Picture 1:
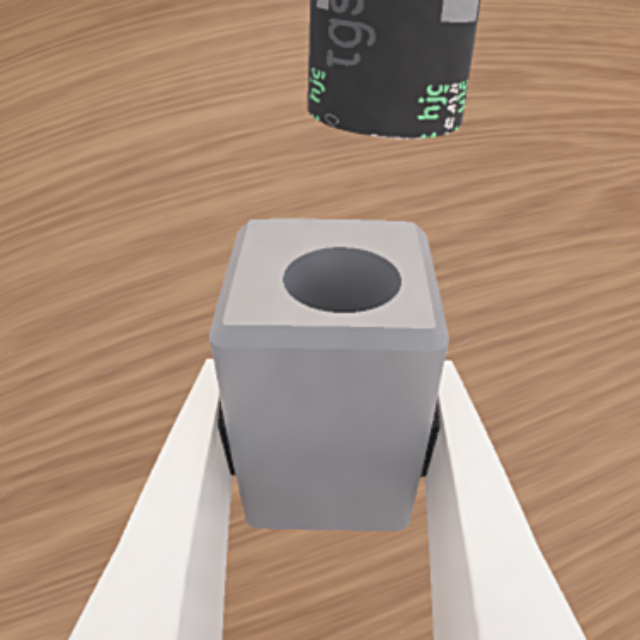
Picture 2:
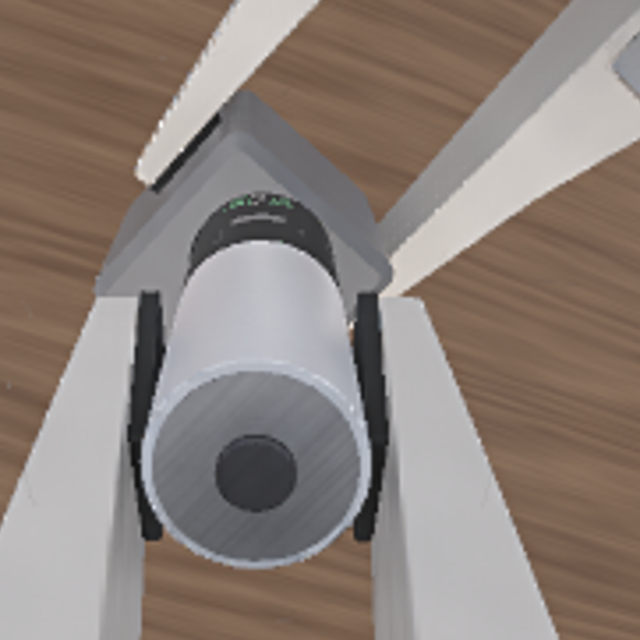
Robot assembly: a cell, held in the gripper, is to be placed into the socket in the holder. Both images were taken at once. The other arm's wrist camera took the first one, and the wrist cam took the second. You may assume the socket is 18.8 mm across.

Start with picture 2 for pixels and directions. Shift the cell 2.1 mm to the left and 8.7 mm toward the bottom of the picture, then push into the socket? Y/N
Yes. It's already straight, so go ahead.
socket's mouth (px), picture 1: (342, 277)
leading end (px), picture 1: (384, 113)
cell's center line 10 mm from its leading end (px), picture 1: (391, 34)
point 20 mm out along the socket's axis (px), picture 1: (345, 160)
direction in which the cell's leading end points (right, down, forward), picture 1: [-0.05, 0.64, 0.77]
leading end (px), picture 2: (262, 260)
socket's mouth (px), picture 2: (249, 261)
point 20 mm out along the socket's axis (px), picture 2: (248, 301)
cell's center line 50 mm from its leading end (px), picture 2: (258, 400)
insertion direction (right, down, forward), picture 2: [0.00, -0.39, 0.92]
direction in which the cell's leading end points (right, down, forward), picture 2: [0.01, -0.37, 0.93]
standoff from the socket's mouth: 29.7 mm
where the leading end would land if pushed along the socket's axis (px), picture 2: (262, 208)
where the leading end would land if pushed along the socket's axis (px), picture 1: (371, 307)
